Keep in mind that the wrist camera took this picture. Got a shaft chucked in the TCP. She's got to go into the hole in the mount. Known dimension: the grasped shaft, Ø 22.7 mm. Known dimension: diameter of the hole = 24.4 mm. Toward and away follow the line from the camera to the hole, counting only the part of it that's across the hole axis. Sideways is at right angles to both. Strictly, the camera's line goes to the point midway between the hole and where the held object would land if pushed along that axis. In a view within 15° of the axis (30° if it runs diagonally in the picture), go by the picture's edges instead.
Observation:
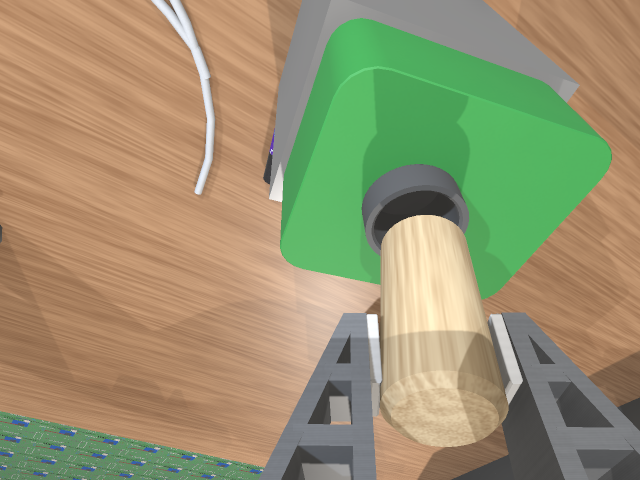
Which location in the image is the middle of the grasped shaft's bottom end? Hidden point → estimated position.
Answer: (422, 245)
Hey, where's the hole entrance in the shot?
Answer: (416, 227)
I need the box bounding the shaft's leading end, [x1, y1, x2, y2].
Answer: [388, 217, 458, 271]
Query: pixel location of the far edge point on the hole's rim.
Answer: (425, 255)
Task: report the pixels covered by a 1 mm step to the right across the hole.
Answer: 3.6
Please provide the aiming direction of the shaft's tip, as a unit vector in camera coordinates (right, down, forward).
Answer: [0.12, -0.60, 0.79]
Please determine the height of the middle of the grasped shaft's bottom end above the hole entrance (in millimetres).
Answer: 7.5 mm
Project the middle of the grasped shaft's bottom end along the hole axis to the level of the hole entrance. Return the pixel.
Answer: (417, 227)
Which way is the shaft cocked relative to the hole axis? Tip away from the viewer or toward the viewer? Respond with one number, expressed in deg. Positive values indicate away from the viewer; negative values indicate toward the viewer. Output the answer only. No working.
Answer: +8
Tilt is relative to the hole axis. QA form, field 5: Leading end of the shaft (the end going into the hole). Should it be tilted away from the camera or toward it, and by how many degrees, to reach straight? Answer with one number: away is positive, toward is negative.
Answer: -8°
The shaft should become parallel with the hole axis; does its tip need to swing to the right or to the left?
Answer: Left
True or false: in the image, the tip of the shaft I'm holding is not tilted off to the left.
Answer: True
